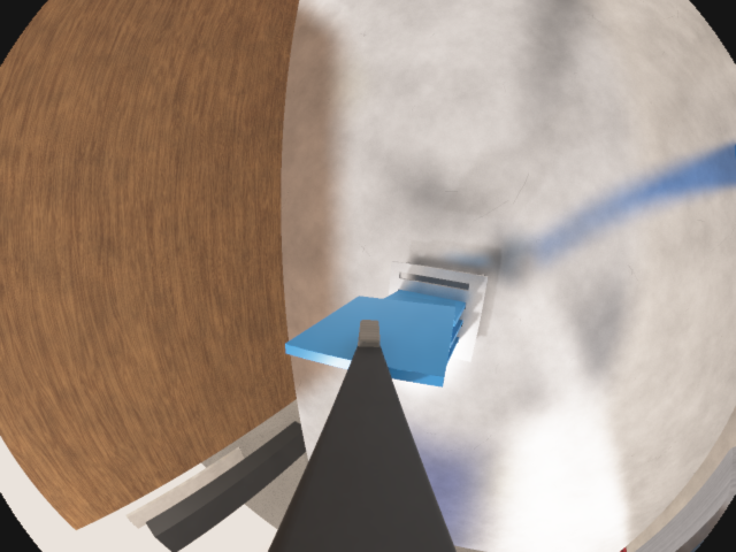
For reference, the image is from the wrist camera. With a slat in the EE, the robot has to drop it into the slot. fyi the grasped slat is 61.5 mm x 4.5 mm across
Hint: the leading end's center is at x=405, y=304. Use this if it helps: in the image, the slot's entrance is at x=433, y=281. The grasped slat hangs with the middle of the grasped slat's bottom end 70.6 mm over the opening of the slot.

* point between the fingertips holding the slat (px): x=369, y=345
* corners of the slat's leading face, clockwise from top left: x=359, y=295, x=455, y=306, x=454, y=313, x=358, y=302
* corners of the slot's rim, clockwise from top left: x=399, y=271, x=469, y=283, x=468, y=290, x=398, y=278
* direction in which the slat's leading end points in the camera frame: [0.35, -0.19, 0.92]
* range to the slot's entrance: 22.9 cm
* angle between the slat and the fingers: 19.6°
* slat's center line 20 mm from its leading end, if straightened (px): x=392, y=314
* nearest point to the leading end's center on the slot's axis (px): x=403, y=301

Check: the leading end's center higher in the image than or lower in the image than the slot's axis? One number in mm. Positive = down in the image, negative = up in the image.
+2.0

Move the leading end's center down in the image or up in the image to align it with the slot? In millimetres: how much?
2.0 mm up

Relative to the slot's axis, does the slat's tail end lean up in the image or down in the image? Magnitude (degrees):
0.5° down

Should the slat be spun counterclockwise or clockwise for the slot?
Clockwise

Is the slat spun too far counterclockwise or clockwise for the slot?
Counterclockwise

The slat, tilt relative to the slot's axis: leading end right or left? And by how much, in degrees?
8.0° left
